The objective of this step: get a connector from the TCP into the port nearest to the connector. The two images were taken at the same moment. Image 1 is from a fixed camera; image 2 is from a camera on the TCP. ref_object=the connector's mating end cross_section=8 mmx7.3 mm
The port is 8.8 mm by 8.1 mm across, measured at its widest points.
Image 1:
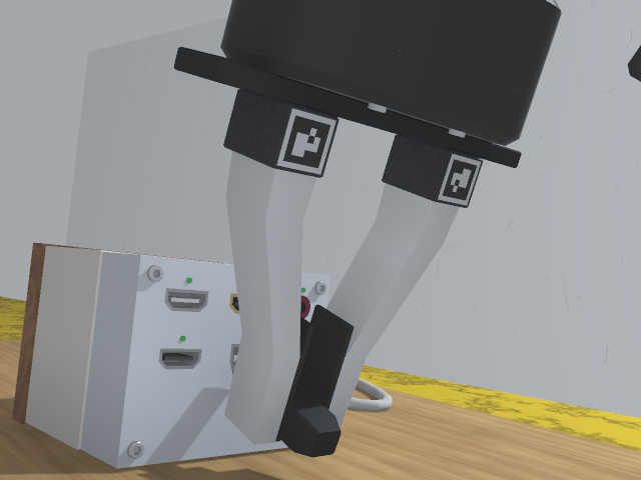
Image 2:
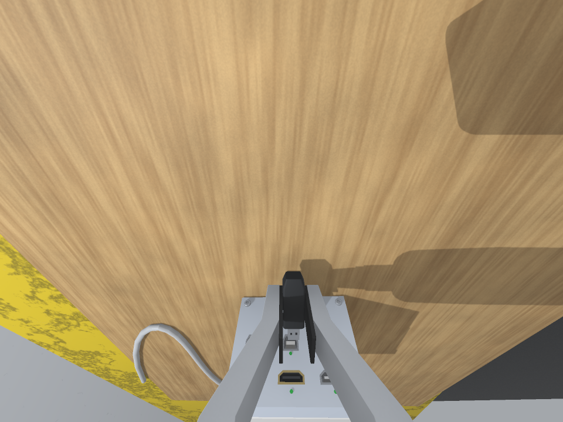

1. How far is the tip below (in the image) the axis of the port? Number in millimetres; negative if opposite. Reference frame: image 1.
3
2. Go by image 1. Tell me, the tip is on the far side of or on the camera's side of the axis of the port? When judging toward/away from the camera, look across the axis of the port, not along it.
camera's side
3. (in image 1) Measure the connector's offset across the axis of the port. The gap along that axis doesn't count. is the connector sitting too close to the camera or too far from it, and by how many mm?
too close to the camera, 2 mm
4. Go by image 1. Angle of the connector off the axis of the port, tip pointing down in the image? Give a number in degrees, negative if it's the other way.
-18.6
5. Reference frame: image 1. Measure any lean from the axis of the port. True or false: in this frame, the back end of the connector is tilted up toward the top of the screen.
False
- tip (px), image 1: (241, 368)
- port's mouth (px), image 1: (242, 358)
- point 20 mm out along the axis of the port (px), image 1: (278, 367)
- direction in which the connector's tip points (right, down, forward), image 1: [-0.61, -0.35, 0.71]
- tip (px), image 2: (293, 335)
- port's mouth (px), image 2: (290, 342)
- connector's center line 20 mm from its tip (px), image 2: (293, 312)
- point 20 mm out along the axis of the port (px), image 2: (289, 328)
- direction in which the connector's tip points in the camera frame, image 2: [0.02, 0.96, 0.28]
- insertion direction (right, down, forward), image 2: [0.05, 0.82, 0.57]
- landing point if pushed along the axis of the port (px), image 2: (293, 337)
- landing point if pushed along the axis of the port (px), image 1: (236, 367)
